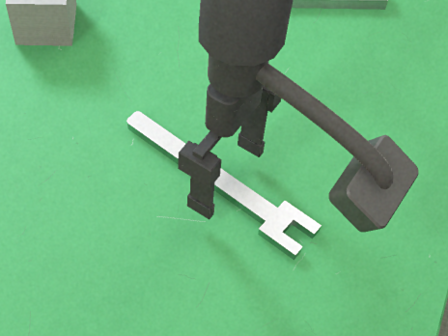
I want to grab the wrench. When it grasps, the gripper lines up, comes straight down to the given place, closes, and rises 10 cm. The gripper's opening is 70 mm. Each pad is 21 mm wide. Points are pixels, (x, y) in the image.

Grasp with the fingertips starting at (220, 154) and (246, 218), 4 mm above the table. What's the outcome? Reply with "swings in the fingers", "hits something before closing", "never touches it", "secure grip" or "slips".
hits something before closing
